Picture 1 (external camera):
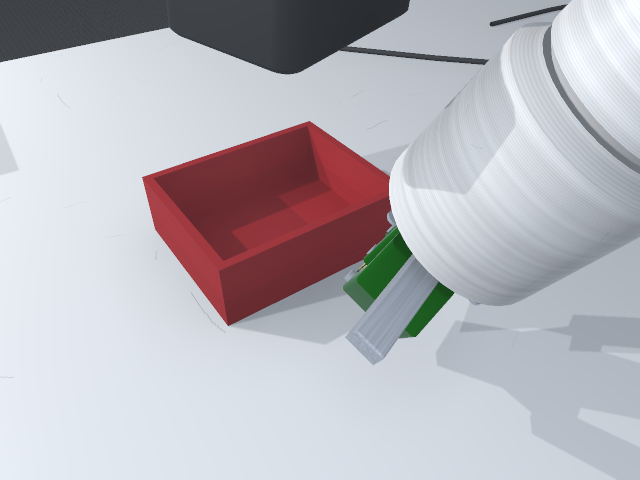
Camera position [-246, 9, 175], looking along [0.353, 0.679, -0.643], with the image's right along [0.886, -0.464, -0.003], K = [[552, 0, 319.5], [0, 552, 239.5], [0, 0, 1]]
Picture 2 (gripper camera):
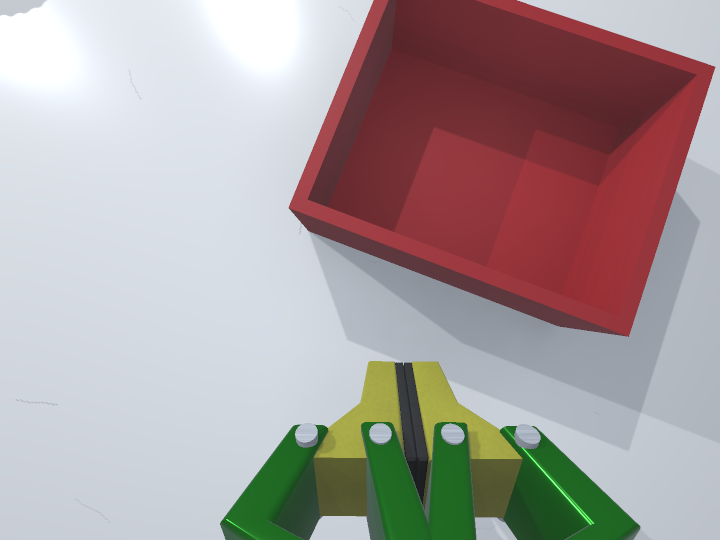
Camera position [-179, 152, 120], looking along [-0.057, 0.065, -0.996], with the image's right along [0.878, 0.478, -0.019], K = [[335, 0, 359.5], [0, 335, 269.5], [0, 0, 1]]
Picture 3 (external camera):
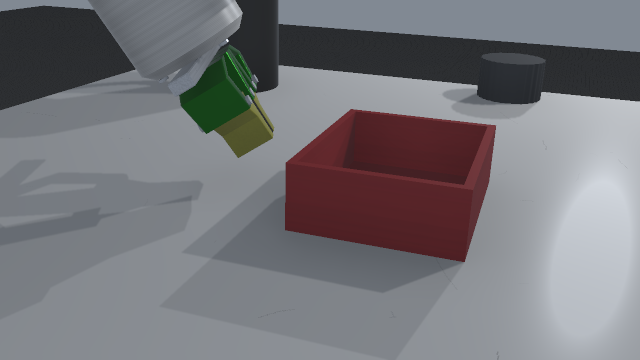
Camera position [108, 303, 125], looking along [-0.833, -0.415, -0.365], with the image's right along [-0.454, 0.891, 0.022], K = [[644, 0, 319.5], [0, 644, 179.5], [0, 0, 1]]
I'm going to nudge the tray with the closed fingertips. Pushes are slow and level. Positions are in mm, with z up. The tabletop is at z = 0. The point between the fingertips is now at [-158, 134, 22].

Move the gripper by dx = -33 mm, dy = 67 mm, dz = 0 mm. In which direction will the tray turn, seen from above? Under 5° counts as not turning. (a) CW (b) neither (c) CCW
a

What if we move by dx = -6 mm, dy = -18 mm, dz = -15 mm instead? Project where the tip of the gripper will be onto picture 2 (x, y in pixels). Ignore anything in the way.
[355, 416]

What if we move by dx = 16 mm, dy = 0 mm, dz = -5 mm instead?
[446, 410]

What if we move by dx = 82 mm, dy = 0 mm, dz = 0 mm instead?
[670, 539]

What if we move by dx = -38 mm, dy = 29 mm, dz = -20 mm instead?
[339, 249]

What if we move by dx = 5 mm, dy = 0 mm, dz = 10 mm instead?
[423, 409]
